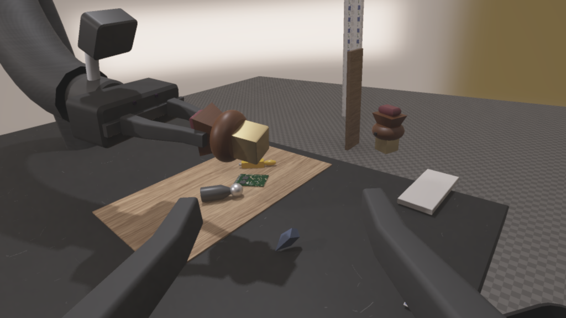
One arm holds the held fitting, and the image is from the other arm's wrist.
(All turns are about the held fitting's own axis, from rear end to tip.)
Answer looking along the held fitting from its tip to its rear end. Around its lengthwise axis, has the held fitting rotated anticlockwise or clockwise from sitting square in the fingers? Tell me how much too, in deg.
14 degrees anticlockwise
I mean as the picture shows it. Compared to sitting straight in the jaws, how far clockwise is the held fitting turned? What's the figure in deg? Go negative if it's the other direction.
-14
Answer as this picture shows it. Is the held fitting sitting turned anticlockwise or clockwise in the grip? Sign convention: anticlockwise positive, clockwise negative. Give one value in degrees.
14
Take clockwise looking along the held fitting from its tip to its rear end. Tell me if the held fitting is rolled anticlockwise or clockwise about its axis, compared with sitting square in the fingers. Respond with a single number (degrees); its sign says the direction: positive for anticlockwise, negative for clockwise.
14
